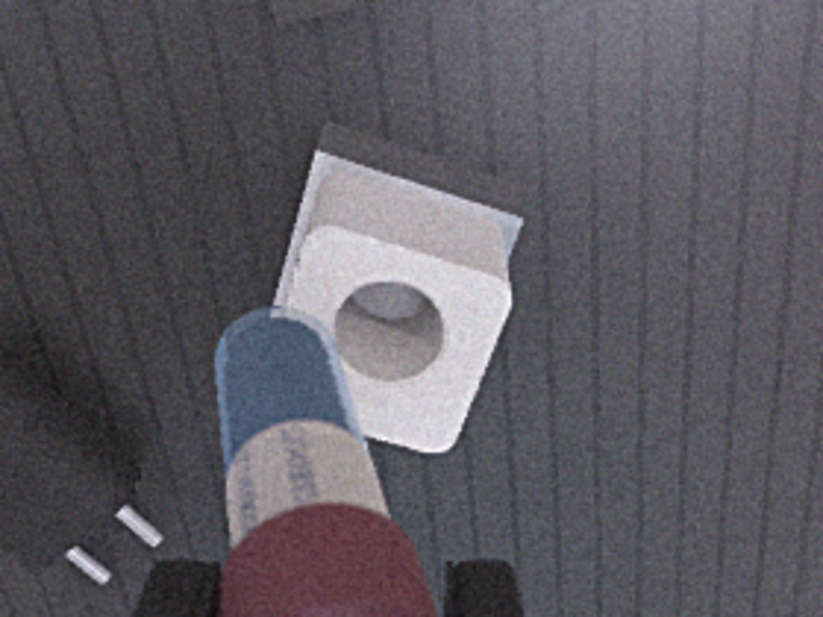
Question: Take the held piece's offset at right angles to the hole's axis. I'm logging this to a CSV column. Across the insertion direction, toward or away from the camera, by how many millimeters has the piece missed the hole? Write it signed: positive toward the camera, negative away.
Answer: 16
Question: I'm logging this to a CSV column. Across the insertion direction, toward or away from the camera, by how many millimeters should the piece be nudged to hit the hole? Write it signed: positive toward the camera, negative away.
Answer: -16
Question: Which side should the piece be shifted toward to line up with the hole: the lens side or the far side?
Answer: the far side
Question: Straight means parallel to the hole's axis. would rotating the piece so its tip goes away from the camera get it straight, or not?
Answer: no
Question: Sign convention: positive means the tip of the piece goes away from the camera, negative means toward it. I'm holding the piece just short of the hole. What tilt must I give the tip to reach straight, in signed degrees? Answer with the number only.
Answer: -3
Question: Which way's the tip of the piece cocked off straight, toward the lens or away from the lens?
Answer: Away
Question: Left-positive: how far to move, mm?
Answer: -16 mm
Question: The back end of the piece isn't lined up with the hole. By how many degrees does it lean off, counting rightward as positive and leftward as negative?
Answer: +12°
